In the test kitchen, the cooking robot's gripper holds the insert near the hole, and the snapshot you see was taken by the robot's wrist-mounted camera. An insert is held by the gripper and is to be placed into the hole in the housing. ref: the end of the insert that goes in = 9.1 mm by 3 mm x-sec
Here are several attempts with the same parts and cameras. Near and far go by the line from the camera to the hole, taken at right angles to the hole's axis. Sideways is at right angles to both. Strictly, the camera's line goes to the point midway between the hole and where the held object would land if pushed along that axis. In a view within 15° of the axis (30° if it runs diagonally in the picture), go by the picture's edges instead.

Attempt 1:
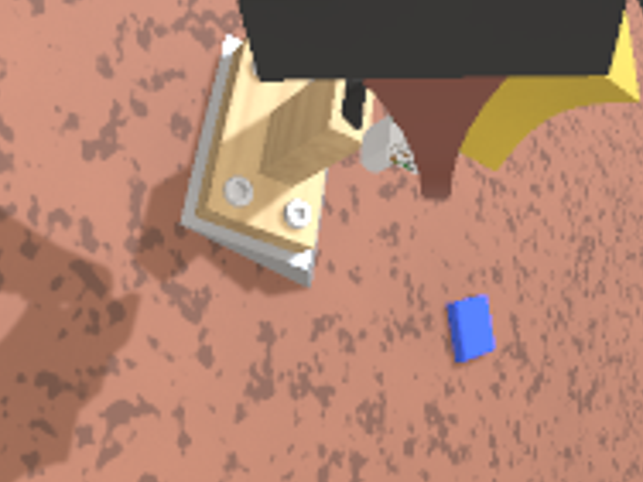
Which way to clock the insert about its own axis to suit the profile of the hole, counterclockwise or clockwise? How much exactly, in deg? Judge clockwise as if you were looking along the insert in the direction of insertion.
Counterclockwise, 1.0 degrees
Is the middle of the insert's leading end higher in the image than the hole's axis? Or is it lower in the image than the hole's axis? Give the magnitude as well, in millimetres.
Lower, 8.5 mm
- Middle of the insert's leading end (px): (366, 150)
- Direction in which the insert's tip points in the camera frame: [-0.68, 0.40, 0.61]

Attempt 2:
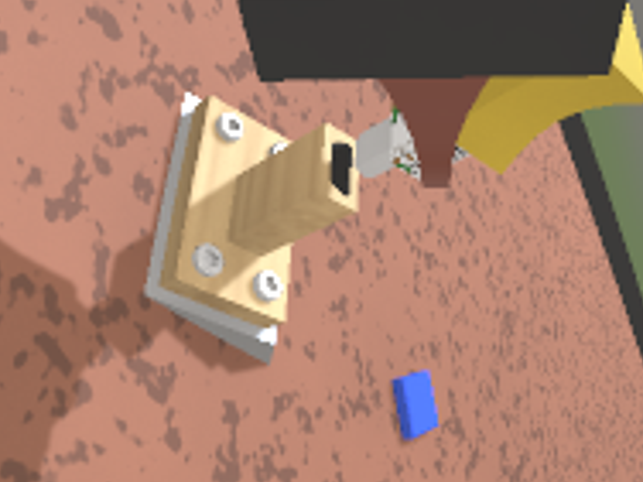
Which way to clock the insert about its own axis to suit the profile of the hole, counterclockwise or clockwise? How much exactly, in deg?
0.0 degrees
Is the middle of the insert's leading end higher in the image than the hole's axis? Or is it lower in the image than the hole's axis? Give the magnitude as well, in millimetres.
0.0 mm
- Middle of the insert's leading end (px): (360, 156)
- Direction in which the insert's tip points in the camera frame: [-0.75, 0.41, 0.51]

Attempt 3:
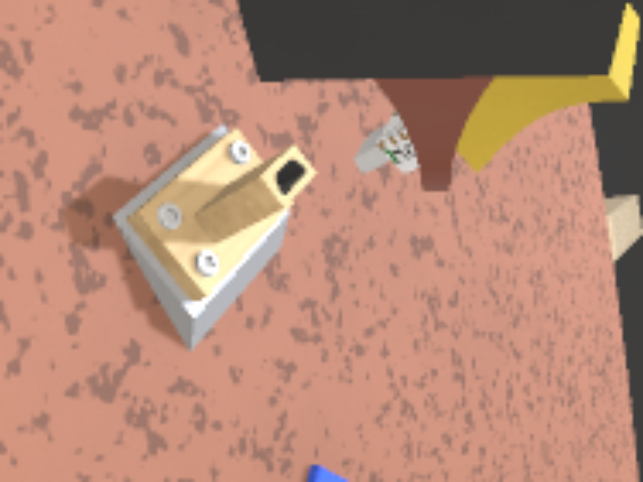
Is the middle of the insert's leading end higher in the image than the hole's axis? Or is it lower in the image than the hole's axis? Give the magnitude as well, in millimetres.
Lower, 3.4 mm
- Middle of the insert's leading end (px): (364, 153)
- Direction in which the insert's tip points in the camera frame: [-0.71, 0.40, 0.58]

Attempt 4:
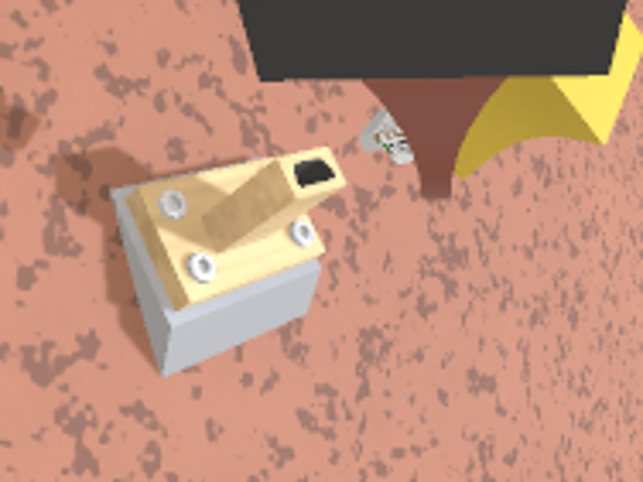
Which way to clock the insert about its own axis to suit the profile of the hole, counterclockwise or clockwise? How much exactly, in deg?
Clockwise, 32.3 degrees
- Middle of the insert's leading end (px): (370, 131)
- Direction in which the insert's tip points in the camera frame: [-0.65, 0.23, 0.72]

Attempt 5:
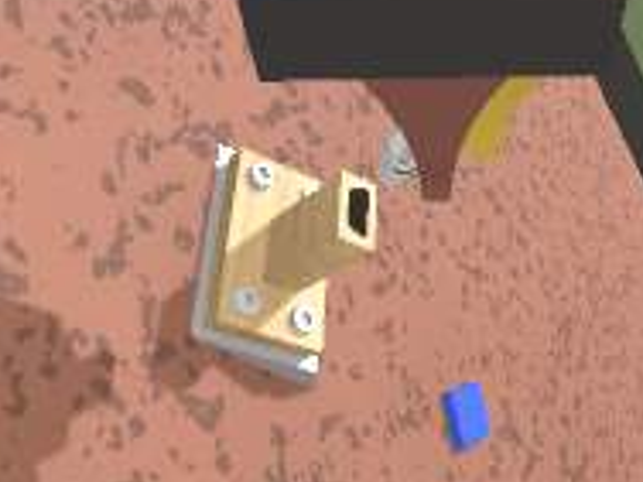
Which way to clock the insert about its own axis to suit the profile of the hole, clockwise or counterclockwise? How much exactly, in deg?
0.0 degrees
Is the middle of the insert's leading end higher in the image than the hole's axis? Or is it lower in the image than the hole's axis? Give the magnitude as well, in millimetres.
Higher, 3.6 mm
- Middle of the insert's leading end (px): (385, 168)
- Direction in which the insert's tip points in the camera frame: [-0.45, 0.55, 0.70]

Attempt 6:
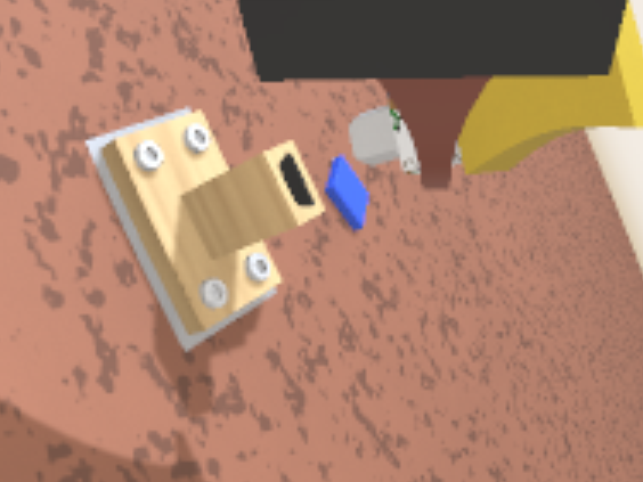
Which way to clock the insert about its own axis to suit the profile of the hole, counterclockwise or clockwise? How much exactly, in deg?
Counterclockwise, 14.5 degrees
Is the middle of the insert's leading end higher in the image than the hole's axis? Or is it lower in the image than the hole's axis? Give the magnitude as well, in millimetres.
Higher, 1.9 mm
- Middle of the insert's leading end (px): (355, 141)
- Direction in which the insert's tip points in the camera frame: [-0.82, 0.26, 0.51]

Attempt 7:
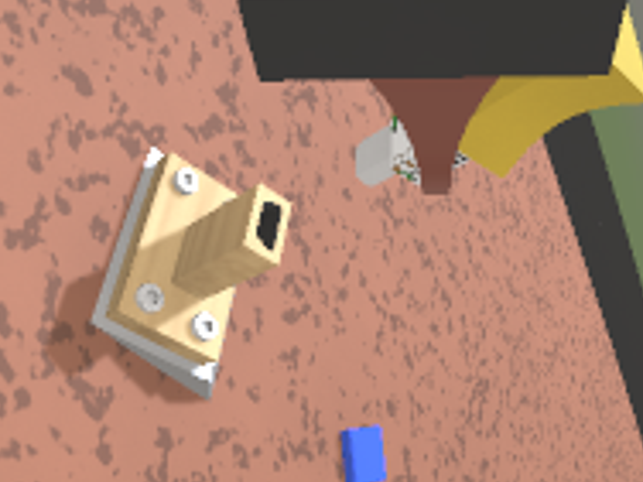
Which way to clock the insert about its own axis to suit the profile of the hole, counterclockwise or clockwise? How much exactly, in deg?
Clockwise, 7.1 degrees
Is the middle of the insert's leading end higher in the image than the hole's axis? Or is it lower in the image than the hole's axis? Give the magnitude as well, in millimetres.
Higher, 1.5 mm
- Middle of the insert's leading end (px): (361, 164)
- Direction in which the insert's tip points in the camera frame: [-0.74, 0.44, 0.51]

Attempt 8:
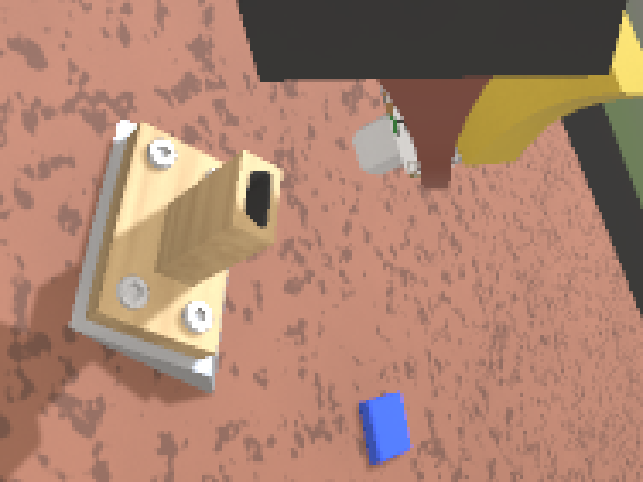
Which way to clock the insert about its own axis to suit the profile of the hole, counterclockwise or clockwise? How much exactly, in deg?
Clockwise, 28.3 degrees
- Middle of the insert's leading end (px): (361, 153)
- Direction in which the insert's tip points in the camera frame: [-0.75, 0.39, 0.54]
